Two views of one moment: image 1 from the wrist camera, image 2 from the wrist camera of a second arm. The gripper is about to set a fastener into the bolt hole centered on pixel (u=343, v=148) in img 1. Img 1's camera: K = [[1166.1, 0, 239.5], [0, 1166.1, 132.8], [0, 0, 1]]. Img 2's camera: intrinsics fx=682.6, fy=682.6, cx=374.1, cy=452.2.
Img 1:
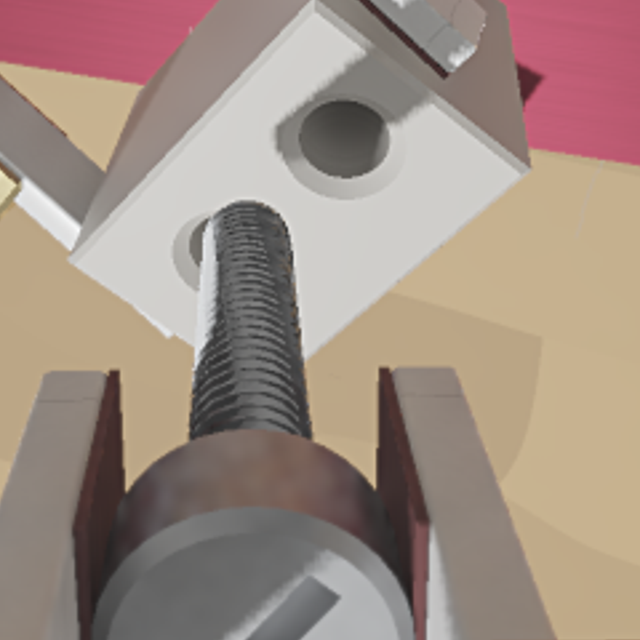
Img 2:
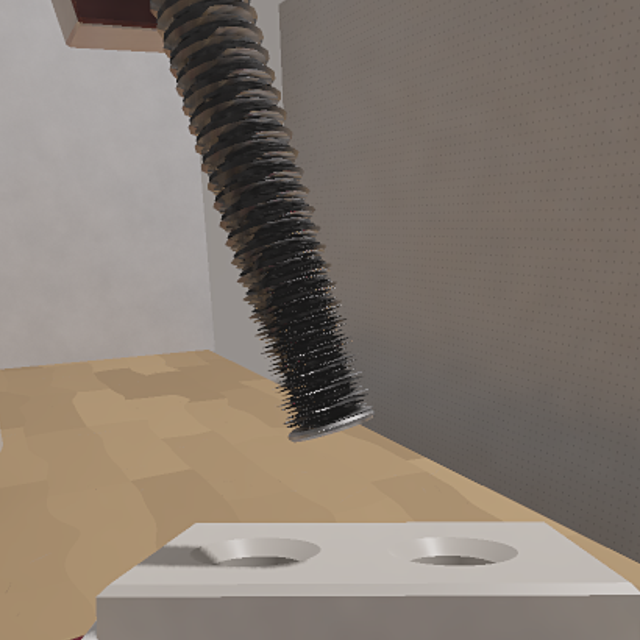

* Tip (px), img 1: (247,238)
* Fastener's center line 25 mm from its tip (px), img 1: (248,336)
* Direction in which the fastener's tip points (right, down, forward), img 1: [0.00, -0.27, 0.96]
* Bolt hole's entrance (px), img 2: (256,550)
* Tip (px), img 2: (332,429)
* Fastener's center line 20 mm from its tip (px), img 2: (275,244)
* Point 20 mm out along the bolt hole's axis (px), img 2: (253,378)
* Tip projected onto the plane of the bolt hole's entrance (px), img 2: (333,561)
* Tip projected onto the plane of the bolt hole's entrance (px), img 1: (261,170)
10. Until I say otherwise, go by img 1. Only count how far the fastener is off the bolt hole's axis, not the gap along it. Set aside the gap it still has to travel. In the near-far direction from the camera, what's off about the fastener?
It's too far from the camera.
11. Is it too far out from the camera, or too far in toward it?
Too far out from the camera, 5.0 mm.
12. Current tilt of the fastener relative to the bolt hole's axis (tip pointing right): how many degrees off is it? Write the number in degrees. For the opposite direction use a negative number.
-5
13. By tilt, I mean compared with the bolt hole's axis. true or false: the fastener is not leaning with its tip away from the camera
false
